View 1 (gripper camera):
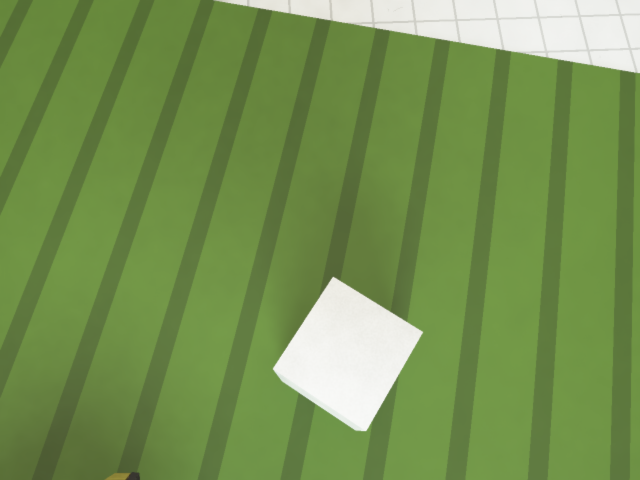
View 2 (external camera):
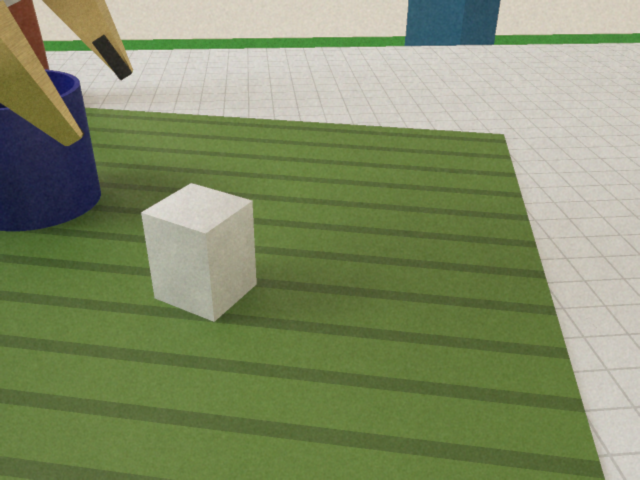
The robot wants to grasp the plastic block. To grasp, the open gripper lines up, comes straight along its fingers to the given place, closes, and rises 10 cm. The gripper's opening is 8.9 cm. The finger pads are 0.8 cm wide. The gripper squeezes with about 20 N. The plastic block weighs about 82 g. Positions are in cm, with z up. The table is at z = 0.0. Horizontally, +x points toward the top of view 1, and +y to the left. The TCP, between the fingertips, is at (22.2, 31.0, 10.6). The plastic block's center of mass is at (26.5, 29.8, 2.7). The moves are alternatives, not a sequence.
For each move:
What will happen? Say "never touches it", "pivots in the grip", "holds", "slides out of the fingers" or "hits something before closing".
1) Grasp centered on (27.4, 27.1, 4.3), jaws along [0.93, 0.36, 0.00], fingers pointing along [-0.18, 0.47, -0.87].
slides out of the fingers
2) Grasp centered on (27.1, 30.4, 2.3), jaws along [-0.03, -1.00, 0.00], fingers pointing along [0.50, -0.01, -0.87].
holds
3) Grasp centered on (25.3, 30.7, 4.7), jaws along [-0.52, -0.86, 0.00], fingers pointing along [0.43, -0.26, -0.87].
holds
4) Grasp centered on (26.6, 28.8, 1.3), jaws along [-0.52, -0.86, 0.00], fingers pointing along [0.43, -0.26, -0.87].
holds
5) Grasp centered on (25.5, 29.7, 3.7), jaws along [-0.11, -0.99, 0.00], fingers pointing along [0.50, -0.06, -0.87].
holds
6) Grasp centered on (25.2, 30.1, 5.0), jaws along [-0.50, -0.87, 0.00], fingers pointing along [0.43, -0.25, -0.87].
holds
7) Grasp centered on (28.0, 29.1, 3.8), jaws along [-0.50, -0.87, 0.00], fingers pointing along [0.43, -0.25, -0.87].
holds
